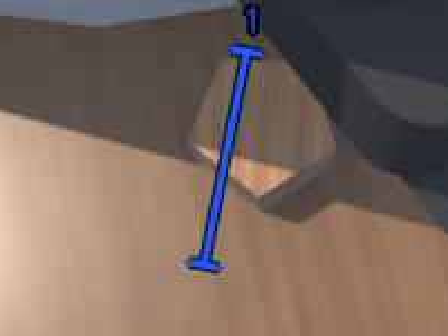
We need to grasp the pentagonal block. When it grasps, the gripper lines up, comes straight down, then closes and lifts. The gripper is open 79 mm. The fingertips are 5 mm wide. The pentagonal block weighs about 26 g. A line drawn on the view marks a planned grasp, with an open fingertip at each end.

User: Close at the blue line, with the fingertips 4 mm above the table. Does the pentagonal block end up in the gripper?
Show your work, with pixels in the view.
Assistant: Open fingertips: [204, 264] and [246, 51]
Way in: clear.
The fingers overlap it by 24 mm from their tips.
Width at the pads: 37 mm
Once gripped, the pads press on it about 20° from head-on.
Weight: about 26 g
Center of mass: [263, 131], 12 mm horizontally from the middle of where it's gripped
The pads can hold that.
Answer: Yes.
